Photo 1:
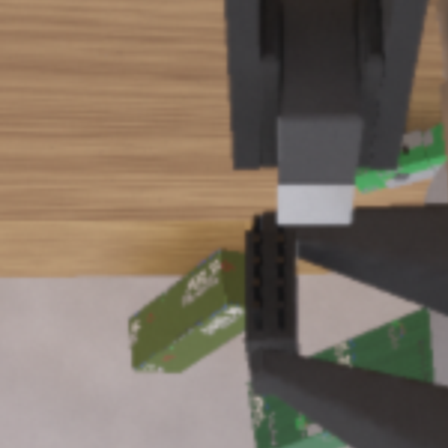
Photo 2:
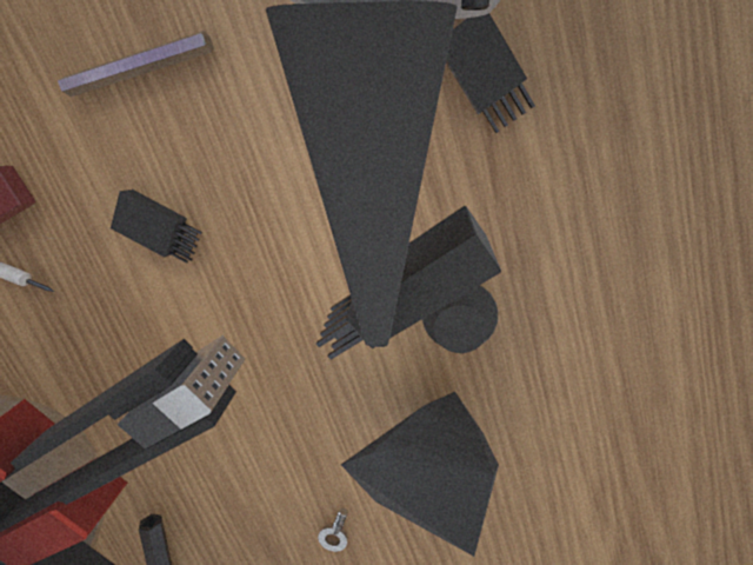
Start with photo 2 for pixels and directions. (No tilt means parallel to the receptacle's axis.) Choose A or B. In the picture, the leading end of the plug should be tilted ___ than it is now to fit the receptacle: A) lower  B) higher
B
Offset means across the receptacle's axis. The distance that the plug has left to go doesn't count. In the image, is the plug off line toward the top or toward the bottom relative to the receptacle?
Toward the bottom
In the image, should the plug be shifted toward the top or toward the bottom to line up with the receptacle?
Toward the top
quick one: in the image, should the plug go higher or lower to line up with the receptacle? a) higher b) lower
a
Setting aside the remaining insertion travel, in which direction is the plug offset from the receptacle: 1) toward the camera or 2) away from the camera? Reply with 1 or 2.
2
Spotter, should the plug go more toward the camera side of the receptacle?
Yes
